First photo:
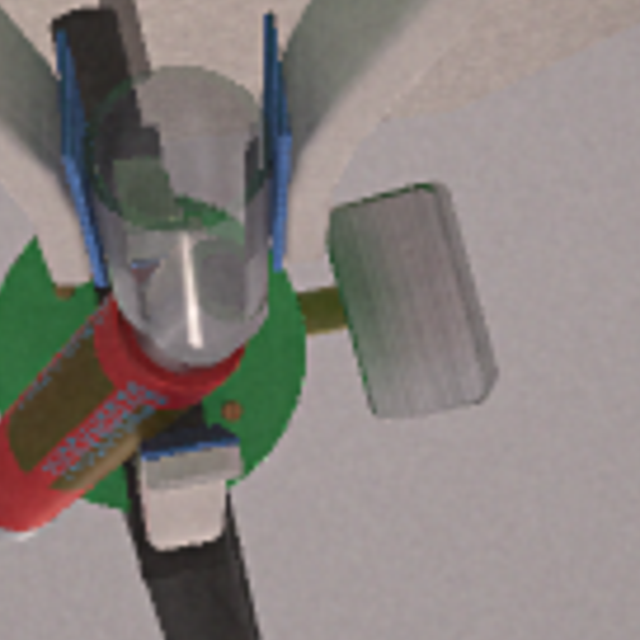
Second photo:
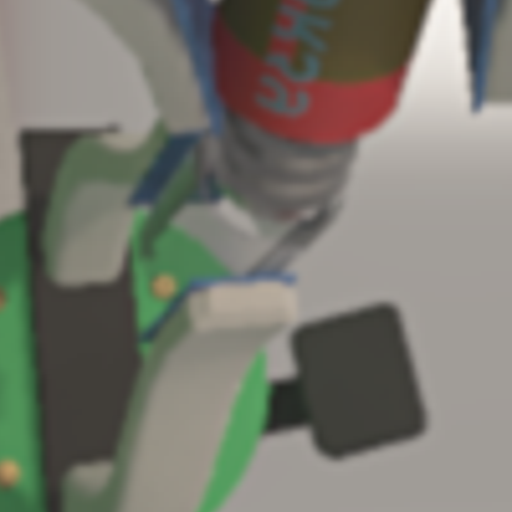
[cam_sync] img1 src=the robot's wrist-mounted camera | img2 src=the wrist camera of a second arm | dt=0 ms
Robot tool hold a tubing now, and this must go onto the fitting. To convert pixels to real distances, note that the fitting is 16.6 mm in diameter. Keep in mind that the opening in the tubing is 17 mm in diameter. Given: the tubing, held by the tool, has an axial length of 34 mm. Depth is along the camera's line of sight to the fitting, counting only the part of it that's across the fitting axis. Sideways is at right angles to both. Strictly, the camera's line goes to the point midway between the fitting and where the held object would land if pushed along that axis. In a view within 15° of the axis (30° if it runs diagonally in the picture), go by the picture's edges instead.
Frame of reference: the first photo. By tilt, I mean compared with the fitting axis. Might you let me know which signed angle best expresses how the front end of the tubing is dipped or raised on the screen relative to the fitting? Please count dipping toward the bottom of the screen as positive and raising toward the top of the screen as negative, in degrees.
+17.3°

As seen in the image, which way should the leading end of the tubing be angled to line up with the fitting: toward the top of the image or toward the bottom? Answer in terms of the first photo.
top

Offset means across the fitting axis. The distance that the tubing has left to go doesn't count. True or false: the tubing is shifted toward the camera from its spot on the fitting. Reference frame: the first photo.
True

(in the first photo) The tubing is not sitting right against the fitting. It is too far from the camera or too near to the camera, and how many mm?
Too near to the camera, by 10.0 mm.

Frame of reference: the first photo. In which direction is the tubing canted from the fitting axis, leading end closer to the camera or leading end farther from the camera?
Farther

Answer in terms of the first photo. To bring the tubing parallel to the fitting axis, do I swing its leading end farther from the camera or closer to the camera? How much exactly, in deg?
17.5 deg closer
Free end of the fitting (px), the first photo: [227, 279]
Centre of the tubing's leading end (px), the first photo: [189, 274]
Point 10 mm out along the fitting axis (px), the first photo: [257, 249]
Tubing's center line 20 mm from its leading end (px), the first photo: [183, 204]
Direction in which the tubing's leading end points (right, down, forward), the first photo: [-0.02, 0.41, 0.91]
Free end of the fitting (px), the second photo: [273, 180]
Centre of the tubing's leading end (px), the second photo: [271, 174]
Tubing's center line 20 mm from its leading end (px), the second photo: [230, 221]
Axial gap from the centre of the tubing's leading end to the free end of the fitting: 9.7 mm
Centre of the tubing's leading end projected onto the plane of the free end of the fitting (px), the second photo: [287, 119]
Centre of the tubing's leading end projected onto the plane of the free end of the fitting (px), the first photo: [162, 302]

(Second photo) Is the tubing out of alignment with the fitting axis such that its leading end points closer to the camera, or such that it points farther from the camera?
Closer

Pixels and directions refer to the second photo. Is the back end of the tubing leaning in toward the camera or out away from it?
away
